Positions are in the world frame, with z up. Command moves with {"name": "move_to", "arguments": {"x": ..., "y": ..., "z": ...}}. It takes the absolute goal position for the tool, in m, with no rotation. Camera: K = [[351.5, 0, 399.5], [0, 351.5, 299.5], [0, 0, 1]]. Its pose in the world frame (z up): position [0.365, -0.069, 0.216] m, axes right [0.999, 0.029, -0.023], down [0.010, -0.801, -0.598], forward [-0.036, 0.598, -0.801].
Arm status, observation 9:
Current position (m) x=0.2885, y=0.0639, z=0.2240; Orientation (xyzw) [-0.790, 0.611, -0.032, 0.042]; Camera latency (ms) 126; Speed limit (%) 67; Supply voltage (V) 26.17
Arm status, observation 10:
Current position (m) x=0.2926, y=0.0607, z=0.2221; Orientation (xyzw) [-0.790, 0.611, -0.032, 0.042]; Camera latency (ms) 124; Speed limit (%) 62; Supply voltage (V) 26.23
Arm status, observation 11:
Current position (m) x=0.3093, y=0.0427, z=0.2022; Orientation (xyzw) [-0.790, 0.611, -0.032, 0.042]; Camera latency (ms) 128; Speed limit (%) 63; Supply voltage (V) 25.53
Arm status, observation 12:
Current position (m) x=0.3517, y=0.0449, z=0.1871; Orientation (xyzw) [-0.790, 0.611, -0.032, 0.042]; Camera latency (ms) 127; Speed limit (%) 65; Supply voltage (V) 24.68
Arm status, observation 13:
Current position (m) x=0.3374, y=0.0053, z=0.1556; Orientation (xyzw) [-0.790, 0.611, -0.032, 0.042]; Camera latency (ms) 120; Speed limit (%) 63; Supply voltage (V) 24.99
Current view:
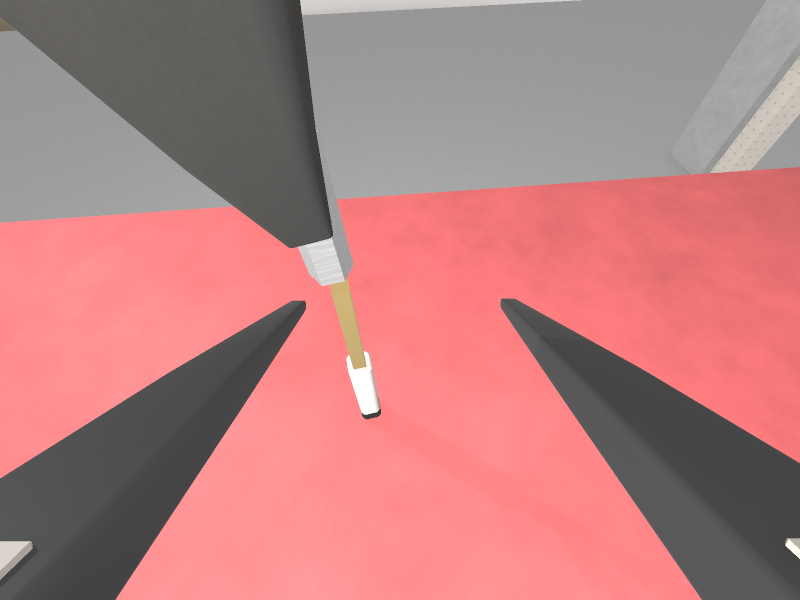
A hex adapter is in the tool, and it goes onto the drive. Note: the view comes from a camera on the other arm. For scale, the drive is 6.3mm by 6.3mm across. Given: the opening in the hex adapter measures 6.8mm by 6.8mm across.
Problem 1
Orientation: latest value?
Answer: [-0.790, 0.611, -0.032, 0.042]
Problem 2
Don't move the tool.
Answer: {"name": "move_to", "arguments": {"x": 0.3374, "y": 0.0053, "z": 0.1556}}
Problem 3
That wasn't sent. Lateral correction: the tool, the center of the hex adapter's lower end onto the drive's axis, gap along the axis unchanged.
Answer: {"name": "move_to", "arguments": {"x": 0.3381, "y": 0.0068, "z": 0.1556}}
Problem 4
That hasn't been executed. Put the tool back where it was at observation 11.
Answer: {"name": "move_to", "arguments": {"x": 0.3093, "y": 0.0427, "z": 0.2022}}
